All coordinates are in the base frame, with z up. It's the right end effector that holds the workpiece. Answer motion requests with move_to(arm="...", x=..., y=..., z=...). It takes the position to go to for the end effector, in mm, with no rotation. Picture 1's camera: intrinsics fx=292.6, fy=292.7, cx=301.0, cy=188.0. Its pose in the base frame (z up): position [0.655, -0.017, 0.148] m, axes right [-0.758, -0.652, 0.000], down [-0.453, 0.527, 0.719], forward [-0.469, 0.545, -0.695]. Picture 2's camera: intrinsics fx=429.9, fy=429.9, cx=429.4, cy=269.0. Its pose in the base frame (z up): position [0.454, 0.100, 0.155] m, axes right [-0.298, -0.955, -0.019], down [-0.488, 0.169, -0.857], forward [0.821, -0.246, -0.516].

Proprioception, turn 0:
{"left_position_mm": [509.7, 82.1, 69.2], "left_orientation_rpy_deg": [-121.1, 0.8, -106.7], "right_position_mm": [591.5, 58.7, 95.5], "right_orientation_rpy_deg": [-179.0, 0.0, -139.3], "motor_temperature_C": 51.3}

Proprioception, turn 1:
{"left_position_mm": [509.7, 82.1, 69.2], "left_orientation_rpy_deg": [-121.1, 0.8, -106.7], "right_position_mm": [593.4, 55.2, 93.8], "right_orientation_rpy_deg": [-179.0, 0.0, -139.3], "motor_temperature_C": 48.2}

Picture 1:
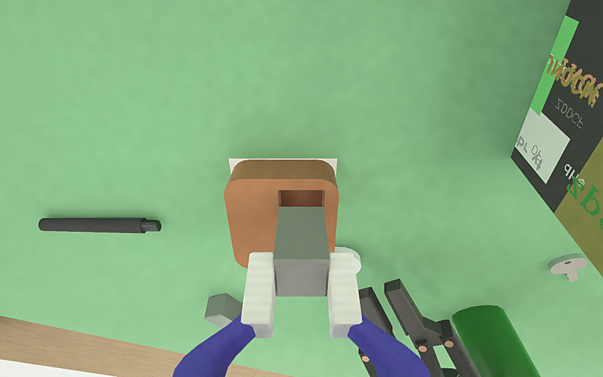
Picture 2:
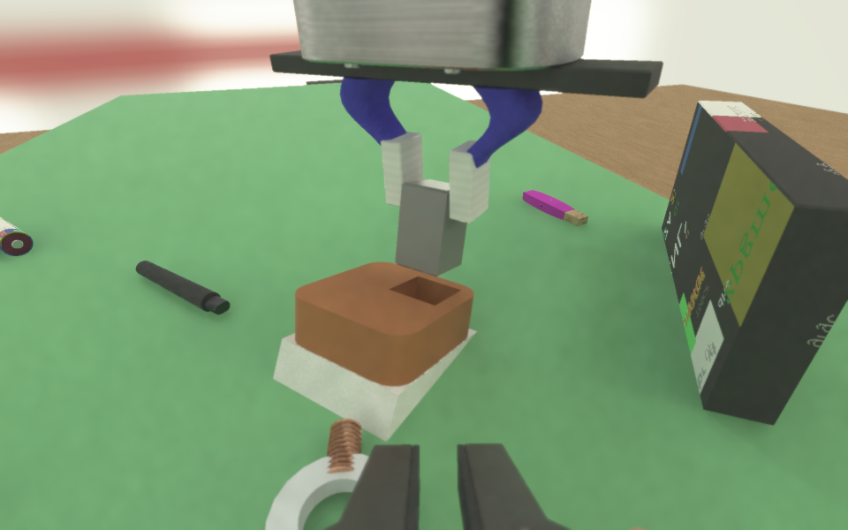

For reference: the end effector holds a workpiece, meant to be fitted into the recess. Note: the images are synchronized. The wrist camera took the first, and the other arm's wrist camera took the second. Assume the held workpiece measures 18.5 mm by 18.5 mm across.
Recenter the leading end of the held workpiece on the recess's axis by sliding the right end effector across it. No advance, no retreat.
move_to(arm="right", x=593.4, y=55.2, z=93.8)

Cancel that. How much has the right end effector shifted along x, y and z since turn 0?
[1.9, -3.5, -1.7]

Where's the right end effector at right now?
[593.4, 55.2, 93.8]
